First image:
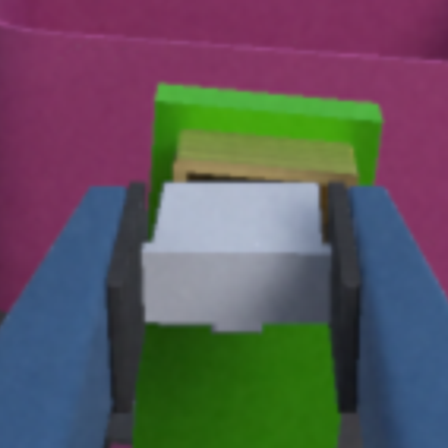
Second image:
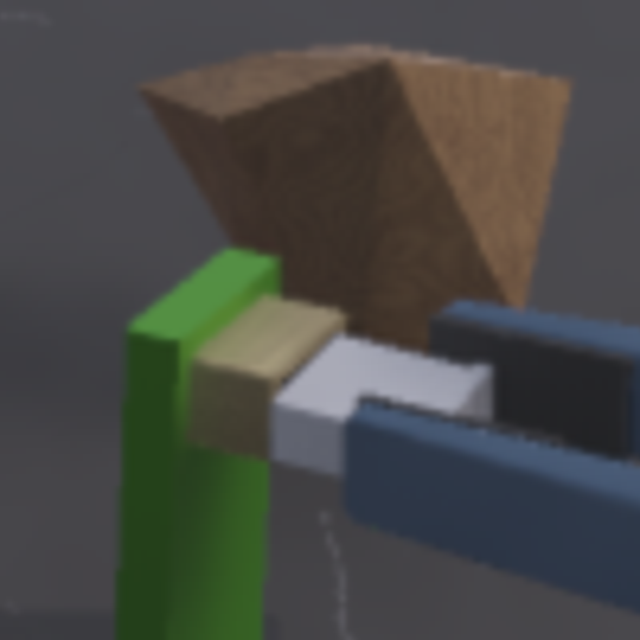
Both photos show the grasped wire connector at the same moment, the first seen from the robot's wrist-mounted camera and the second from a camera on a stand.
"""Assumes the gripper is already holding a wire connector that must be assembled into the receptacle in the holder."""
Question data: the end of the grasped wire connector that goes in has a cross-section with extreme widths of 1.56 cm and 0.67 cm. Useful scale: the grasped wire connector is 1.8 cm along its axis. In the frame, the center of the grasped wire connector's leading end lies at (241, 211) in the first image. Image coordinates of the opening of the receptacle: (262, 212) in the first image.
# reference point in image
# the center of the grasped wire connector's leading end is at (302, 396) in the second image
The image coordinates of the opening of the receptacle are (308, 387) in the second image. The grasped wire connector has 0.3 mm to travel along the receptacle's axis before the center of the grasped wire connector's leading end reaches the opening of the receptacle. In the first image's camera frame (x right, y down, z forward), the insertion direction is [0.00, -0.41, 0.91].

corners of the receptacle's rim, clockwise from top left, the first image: (186, 172), (344, 186), (336, 251), (181, 237)
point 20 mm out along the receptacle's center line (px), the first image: (263, 297)
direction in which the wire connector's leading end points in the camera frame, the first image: [0.01, -0.42, 0.91]
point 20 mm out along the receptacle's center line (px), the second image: (485, 428)
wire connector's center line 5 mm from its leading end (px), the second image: (346, 407)
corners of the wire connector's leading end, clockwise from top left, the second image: (334, 335), (333, 391), (270, 458), (270, 401)
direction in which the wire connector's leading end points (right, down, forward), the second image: [-0.90, -0.17, 0.41]
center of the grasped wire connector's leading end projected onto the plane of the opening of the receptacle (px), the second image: (300, 395)
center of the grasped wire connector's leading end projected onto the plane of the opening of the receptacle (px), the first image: (241, 210)
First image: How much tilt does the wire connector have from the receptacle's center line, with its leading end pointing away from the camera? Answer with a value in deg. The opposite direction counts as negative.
-1
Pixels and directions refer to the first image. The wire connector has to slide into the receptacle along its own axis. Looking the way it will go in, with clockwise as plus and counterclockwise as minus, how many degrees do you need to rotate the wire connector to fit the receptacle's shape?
+5°
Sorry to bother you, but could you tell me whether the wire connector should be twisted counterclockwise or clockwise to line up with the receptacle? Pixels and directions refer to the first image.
Clockwise
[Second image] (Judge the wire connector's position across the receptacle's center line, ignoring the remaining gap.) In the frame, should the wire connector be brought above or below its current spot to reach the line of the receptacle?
Above
